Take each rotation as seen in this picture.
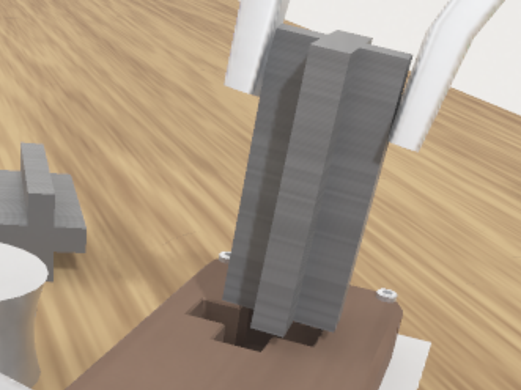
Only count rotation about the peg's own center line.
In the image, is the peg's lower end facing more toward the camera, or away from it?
Away

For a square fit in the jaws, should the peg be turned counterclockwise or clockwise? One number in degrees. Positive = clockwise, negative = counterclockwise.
-6

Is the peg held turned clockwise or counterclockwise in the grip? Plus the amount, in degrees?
Clockwise, 6°
